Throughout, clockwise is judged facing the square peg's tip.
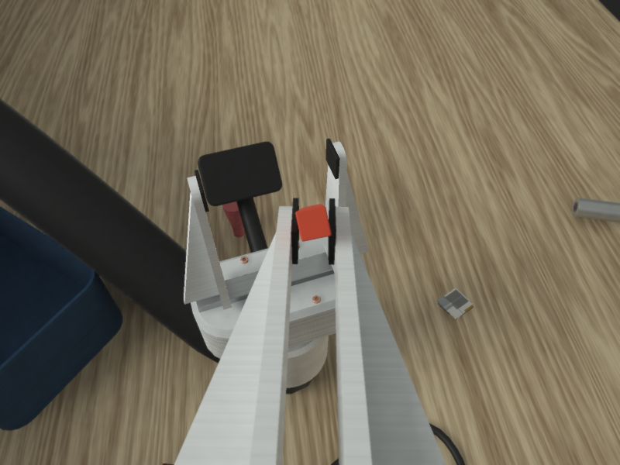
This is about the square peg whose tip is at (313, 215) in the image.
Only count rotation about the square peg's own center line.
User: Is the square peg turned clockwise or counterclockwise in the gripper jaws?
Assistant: clockwise
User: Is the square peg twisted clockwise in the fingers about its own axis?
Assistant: yes
